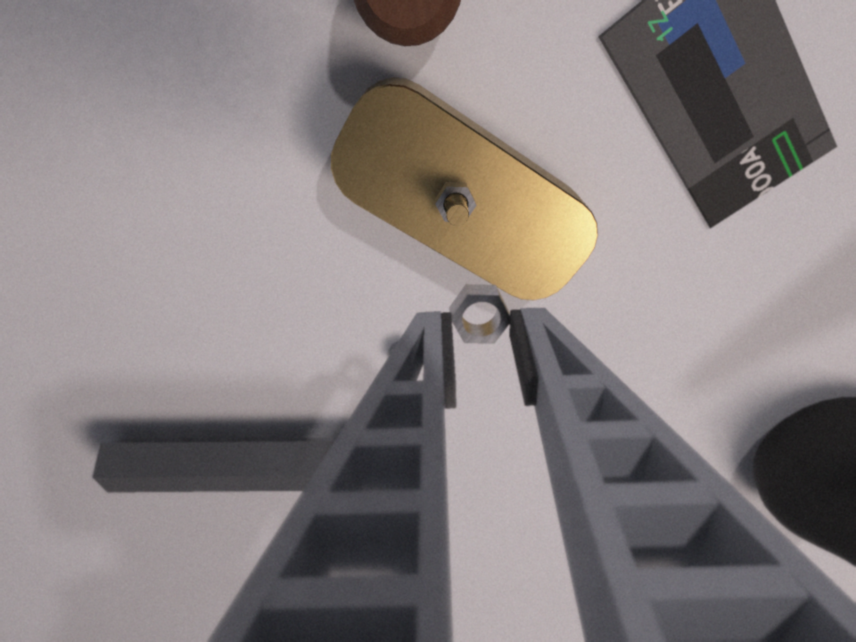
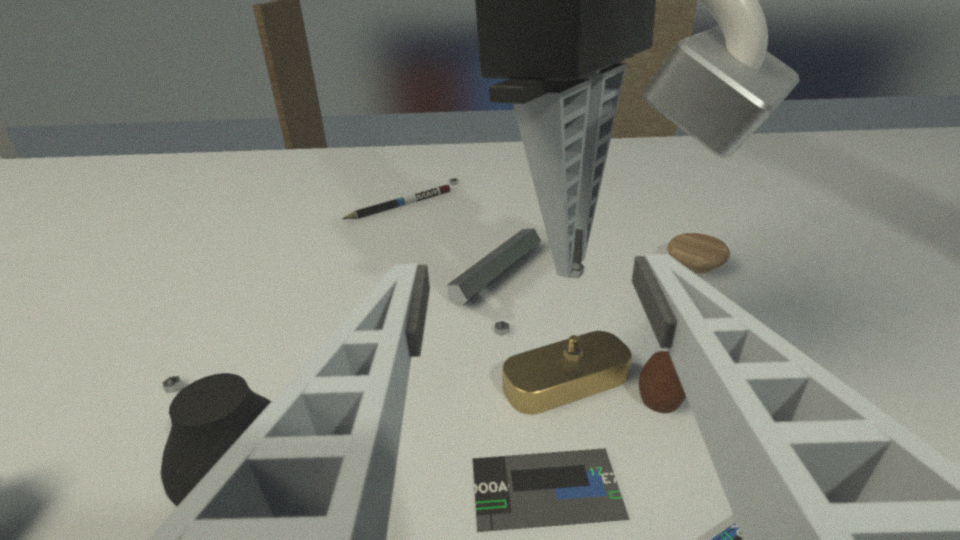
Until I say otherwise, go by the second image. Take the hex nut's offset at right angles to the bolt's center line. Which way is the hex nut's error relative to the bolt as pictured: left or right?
Left

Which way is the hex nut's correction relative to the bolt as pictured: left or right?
Right

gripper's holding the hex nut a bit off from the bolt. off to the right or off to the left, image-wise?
to the left
